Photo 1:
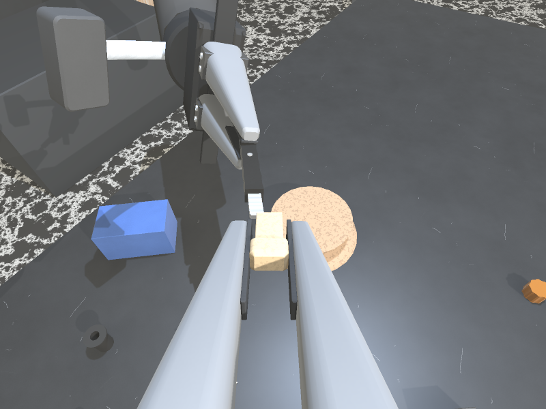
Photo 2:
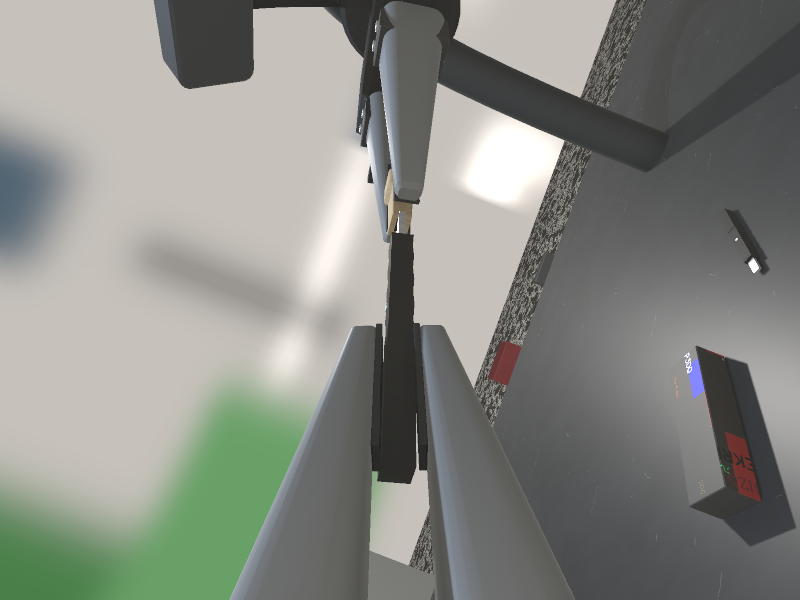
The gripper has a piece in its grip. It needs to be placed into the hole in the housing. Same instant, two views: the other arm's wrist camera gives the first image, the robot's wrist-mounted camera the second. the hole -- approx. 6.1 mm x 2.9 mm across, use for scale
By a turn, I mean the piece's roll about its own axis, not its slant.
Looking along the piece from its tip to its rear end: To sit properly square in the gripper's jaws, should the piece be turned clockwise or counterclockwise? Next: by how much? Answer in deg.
Clockwise, 9°
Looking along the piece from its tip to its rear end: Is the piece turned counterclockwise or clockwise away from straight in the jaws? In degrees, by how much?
Counterclockwise, 9°
